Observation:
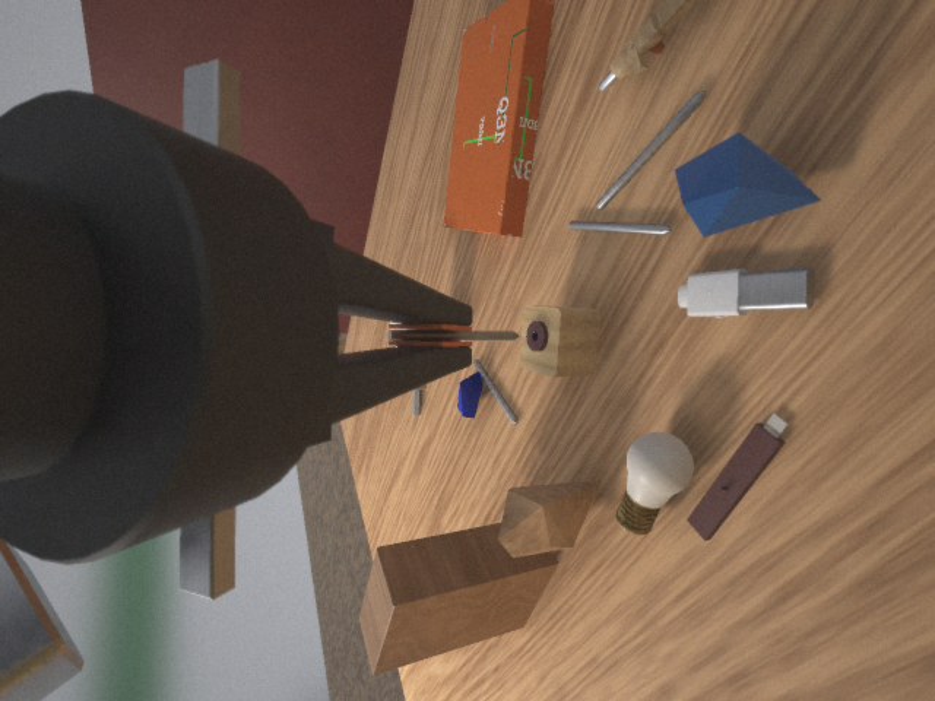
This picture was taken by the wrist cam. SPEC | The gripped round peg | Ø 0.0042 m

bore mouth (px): (534, 336)
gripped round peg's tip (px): (518, 335)
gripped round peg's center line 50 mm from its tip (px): (411, 335)
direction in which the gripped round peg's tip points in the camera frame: [0.89, 0.00, 0.46]
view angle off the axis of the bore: 54.8°
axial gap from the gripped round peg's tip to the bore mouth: 11.3 mm
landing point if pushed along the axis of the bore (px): (539, 335)
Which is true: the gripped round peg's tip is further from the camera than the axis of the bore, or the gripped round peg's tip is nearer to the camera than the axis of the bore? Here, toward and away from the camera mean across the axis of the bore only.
nearer
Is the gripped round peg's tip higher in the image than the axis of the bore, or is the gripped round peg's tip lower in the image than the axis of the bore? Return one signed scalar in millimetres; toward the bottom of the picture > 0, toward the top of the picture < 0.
-0.2
